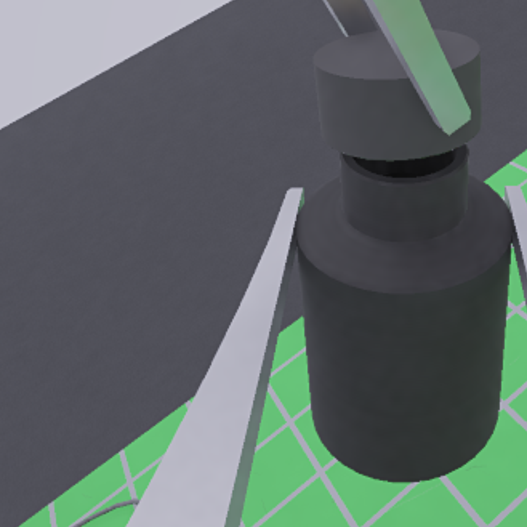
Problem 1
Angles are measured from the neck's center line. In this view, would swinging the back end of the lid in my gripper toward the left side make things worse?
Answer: Yes

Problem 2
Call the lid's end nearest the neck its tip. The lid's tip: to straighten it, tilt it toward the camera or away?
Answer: Away, by 6.6°.

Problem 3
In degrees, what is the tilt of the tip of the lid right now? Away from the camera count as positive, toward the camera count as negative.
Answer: -6.6°

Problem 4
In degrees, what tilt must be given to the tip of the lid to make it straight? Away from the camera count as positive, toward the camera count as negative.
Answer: +6.6°
